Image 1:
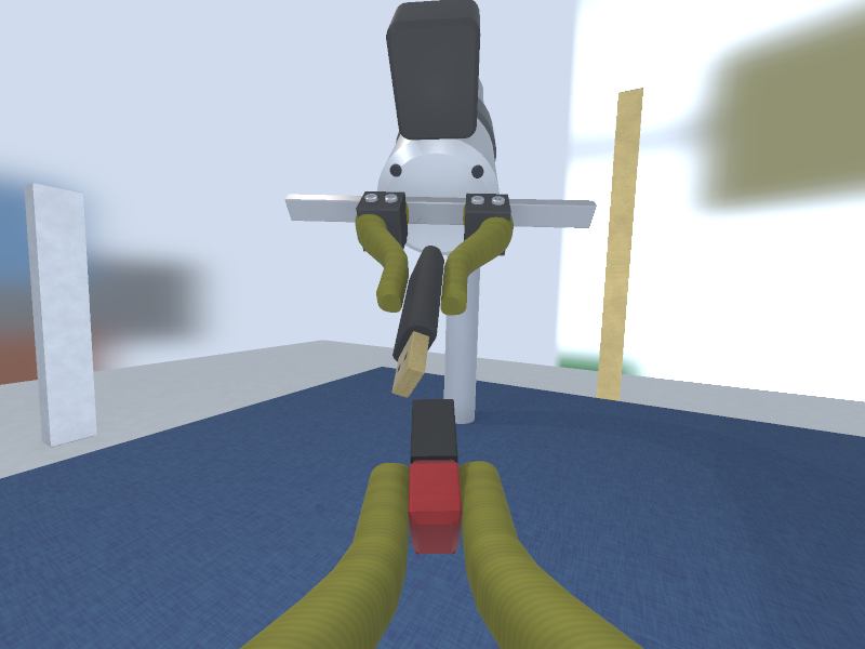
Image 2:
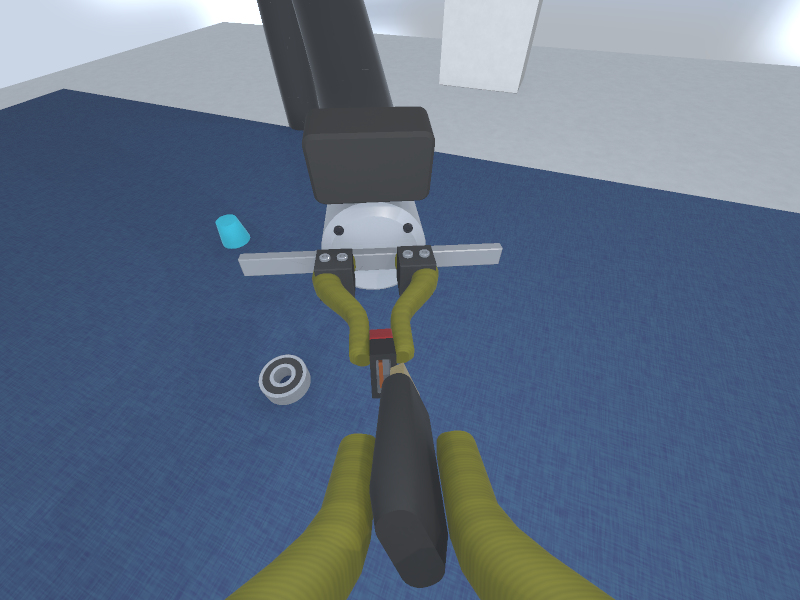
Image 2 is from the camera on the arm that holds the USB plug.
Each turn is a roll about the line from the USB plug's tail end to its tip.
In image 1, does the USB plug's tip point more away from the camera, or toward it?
toward
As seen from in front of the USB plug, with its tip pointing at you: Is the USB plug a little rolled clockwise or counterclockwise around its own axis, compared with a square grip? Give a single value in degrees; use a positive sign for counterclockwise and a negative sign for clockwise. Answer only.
-23.5
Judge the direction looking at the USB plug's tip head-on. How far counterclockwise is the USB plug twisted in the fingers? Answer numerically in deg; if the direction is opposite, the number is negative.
-23.5
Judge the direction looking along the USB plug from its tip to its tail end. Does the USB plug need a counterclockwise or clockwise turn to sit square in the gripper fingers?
counterclockwise
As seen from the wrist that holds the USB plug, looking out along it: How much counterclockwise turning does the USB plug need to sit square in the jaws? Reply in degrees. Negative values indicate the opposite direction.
-23.5
